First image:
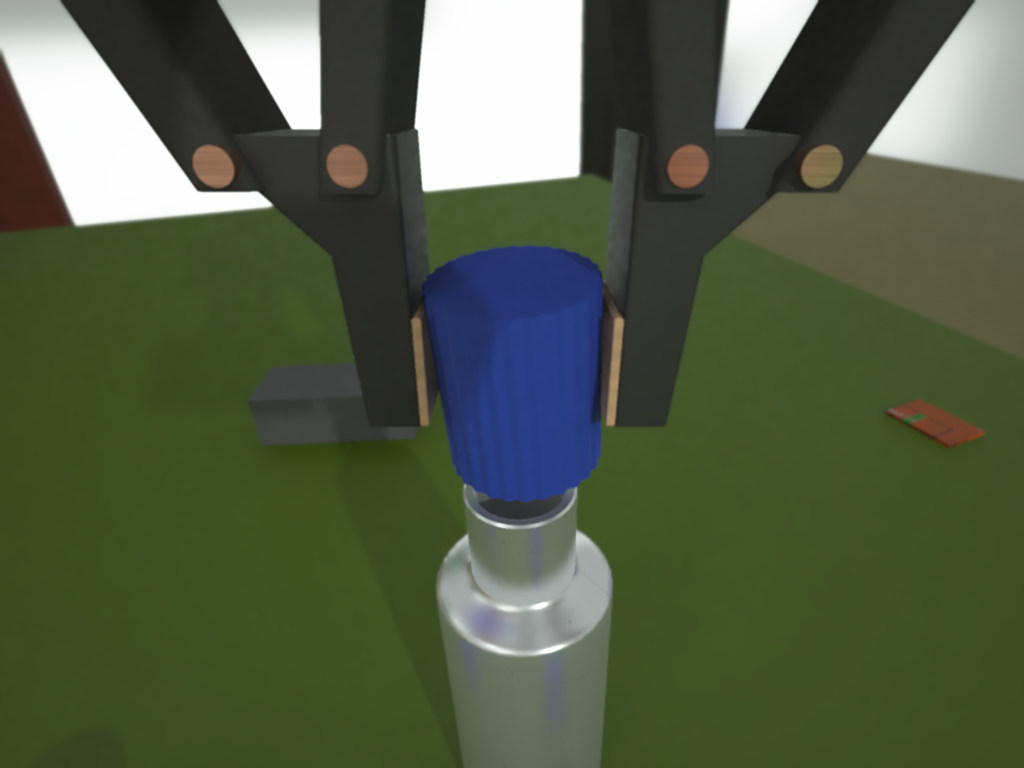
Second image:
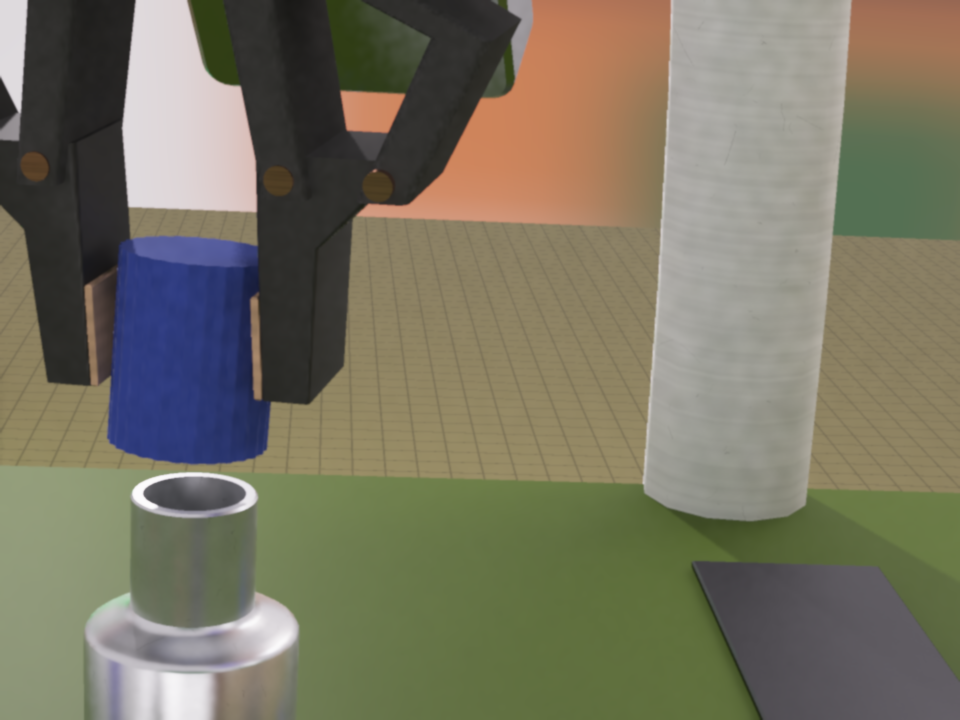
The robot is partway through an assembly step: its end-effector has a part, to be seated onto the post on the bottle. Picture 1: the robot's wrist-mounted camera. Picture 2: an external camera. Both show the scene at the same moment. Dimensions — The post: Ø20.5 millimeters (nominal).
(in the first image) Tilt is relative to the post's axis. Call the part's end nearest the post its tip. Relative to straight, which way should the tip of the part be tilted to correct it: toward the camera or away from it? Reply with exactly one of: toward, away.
toward
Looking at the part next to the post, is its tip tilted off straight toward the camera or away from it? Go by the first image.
Its tip is tilted off away from the camera.
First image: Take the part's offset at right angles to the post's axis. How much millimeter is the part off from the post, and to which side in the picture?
1.3 mm to the right
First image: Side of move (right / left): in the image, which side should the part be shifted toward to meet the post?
Left
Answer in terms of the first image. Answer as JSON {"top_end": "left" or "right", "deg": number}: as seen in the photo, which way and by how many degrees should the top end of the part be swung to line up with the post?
{"top_end": "right", "deg": 2}
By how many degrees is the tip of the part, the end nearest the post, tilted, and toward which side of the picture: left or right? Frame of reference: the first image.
2° to the right
